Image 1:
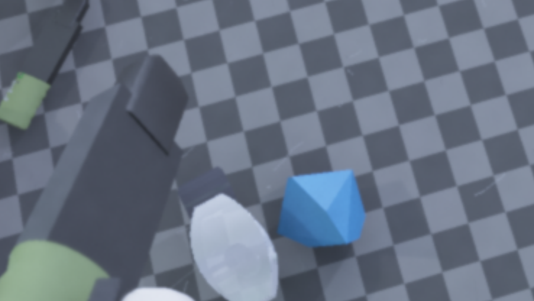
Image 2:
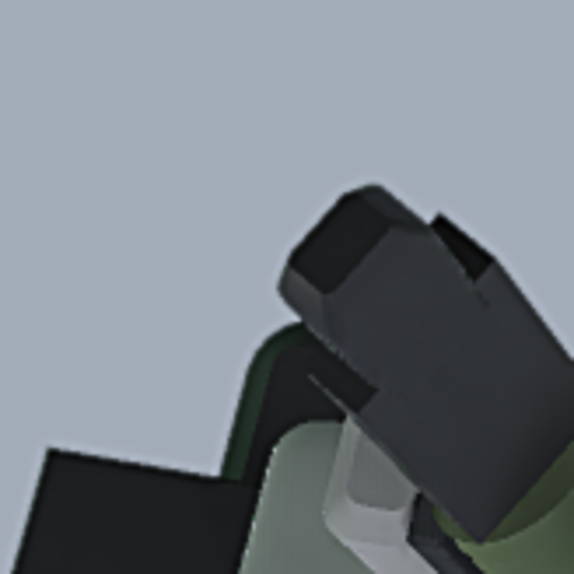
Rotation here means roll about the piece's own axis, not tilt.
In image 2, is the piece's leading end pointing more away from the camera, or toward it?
toward
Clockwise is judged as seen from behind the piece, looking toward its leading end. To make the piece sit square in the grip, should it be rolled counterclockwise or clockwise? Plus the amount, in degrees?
clockwise, 29°
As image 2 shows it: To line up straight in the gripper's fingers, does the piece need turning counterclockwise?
yes
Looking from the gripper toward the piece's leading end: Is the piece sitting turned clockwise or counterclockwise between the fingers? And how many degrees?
counterclockwise, 29°
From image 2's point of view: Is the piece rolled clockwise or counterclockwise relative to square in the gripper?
clockwise
